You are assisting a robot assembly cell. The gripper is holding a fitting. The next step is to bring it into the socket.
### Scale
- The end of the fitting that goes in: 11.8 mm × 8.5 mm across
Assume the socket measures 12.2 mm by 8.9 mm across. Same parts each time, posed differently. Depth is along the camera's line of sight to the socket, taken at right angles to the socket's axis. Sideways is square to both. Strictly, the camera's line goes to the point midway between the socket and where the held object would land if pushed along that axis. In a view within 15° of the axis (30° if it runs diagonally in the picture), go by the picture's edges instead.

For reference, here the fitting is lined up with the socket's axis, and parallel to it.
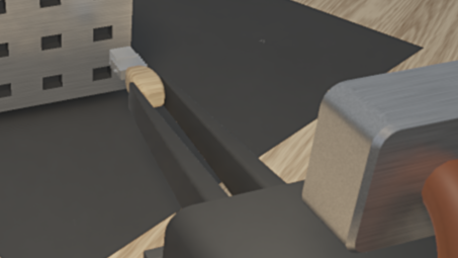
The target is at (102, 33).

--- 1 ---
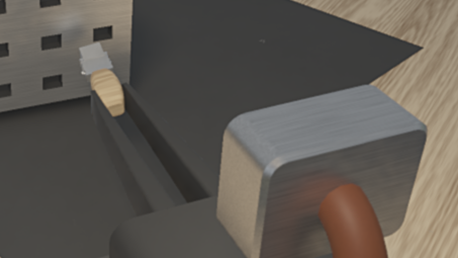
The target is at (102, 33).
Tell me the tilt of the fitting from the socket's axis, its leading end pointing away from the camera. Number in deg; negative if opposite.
-8
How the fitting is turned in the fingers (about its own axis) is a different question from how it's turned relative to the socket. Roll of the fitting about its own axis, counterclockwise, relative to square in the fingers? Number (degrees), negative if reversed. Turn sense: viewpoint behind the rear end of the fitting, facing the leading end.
8
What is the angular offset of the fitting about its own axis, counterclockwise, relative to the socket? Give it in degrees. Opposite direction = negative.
11
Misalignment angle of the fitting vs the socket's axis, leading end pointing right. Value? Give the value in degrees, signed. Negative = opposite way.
9
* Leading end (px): (89, 50)

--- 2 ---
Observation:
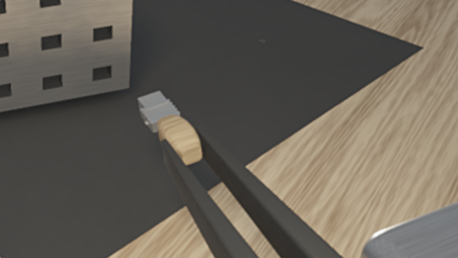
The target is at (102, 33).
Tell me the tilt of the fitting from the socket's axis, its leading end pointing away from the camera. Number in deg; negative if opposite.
0
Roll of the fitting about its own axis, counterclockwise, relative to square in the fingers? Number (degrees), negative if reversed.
0
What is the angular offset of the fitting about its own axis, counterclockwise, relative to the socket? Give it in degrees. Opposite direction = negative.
10
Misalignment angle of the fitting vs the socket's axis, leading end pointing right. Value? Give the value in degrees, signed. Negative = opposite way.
0
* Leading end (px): (149, 101)

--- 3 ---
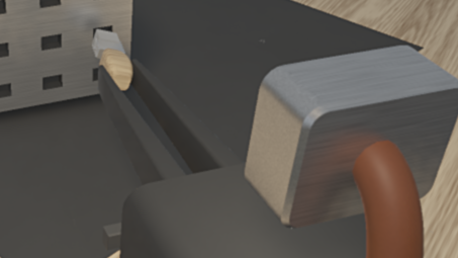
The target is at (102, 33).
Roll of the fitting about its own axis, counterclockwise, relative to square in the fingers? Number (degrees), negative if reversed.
-16
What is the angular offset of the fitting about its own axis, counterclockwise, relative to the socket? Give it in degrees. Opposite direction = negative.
-17
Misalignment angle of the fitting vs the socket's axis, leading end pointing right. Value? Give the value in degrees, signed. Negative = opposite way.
9
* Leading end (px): (104, 37)

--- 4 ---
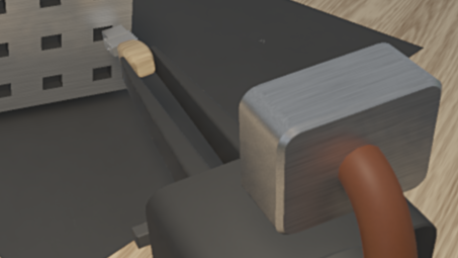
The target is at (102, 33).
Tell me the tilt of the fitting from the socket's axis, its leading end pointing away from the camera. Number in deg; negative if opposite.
4
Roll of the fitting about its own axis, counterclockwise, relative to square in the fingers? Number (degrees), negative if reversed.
-1
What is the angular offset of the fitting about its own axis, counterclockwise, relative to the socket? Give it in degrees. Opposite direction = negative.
10
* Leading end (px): (112, 34)

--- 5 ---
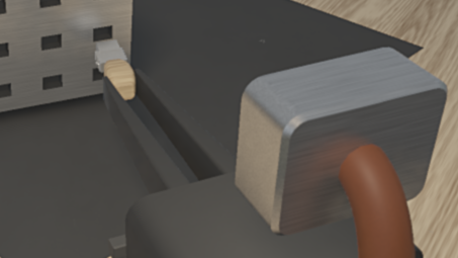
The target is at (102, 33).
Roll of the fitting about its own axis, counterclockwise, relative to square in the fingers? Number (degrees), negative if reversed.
0
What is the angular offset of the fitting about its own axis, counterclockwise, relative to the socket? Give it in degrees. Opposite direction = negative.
3
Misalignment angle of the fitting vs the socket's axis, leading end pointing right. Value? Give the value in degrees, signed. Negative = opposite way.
8
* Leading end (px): (106, 47)

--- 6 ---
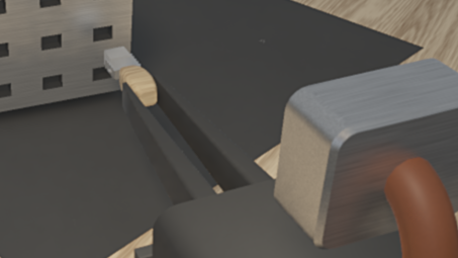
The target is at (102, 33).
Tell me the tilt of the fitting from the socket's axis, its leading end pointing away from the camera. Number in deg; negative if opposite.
0
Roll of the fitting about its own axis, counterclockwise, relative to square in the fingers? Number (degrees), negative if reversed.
-1
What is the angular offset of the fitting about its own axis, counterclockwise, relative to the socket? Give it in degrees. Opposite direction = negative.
1
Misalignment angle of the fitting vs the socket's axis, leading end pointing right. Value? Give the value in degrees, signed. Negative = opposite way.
0
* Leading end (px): (113, 54)

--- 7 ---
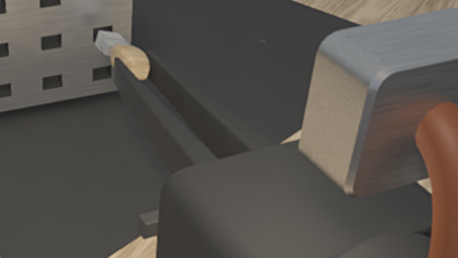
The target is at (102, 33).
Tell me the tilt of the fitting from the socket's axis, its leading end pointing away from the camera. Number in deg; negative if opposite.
6
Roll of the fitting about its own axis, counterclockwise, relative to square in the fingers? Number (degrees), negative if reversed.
-17
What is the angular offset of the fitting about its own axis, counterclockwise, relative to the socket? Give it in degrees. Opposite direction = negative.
-17
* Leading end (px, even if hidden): (106, 38)
